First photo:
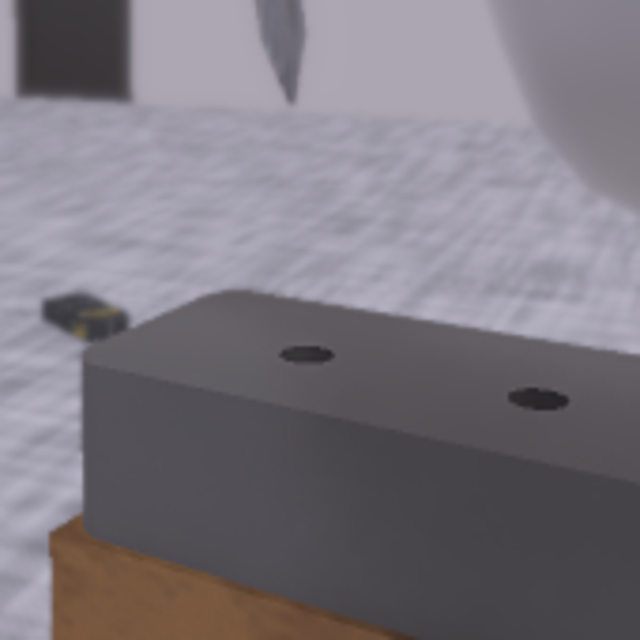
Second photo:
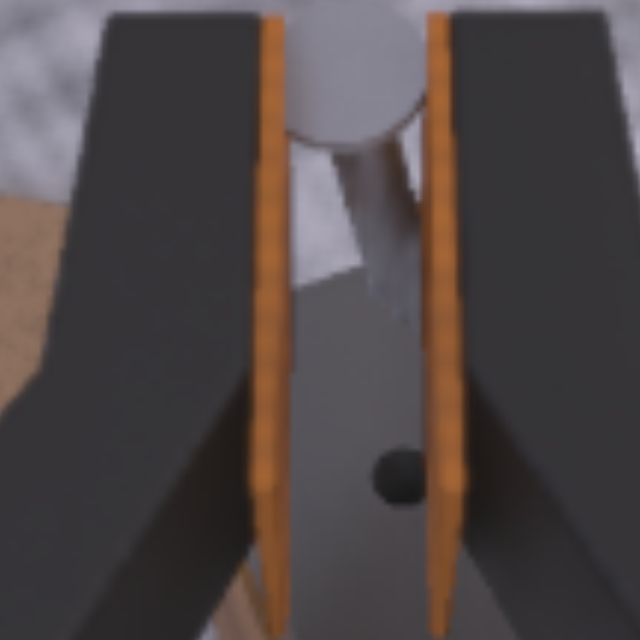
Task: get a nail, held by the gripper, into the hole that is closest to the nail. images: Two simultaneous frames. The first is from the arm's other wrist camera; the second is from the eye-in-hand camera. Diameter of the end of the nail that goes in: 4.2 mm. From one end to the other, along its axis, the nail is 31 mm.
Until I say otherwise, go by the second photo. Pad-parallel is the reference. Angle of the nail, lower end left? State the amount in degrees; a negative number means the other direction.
-8.0
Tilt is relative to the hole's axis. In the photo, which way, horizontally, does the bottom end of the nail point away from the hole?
Right
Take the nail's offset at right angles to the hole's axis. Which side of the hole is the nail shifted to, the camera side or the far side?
The far side, 2 mm.
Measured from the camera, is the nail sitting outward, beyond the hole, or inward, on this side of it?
Outward
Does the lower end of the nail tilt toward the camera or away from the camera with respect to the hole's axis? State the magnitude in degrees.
Toward, 0.2 degrees
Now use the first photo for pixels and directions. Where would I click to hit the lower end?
(292, 105)
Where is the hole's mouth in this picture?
(306, 354)
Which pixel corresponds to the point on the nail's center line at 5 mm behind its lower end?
(284, 50)
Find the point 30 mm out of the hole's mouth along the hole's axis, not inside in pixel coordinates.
(305, 15)
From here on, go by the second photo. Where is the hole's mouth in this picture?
(403, 477)
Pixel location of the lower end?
(413, 324)
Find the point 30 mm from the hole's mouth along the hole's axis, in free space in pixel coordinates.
(414, 299)
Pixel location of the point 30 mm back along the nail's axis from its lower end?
(347, 78)
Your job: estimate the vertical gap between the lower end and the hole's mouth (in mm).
22 mm
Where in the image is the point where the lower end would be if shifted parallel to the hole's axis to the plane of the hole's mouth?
(405, 451)
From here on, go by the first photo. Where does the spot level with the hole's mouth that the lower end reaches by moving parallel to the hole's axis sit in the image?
(293, 348)
